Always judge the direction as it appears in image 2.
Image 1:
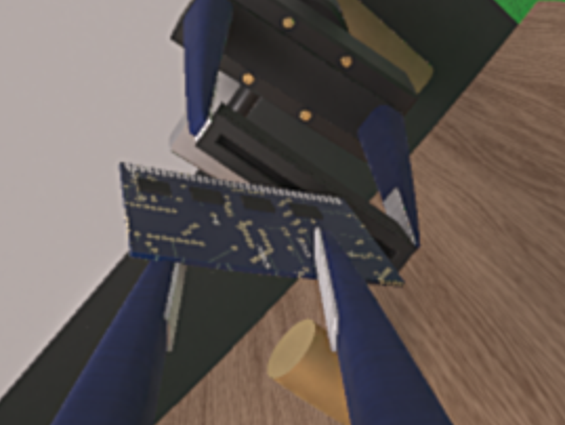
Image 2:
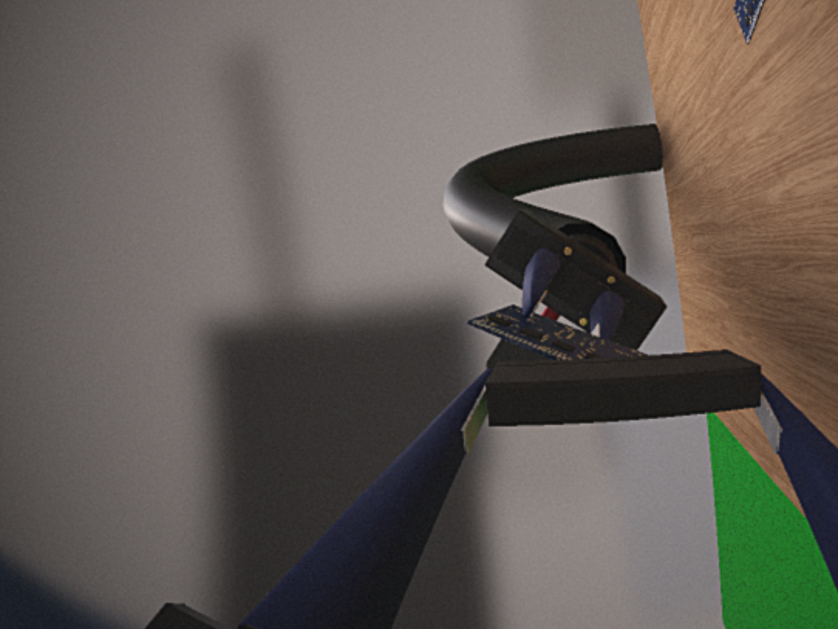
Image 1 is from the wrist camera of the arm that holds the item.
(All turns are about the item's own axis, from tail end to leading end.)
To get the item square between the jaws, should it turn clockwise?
Yes

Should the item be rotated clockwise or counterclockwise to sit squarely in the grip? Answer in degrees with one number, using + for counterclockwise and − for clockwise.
-17

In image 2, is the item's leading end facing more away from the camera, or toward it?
Toward
